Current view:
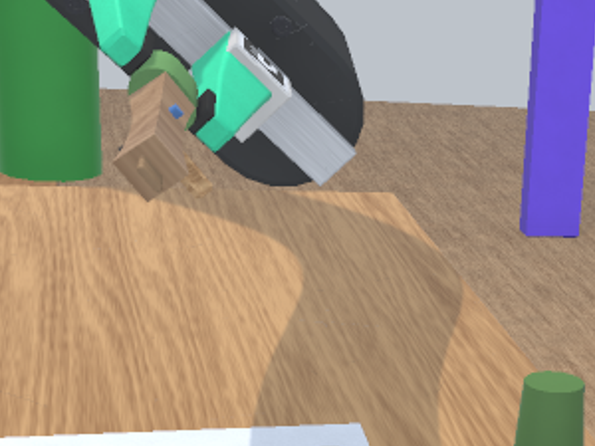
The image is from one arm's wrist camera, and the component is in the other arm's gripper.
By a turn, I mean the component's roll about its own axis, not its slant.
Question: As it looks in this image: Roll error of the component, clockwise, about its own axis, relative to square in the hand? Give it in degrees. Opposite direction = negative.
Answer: +8
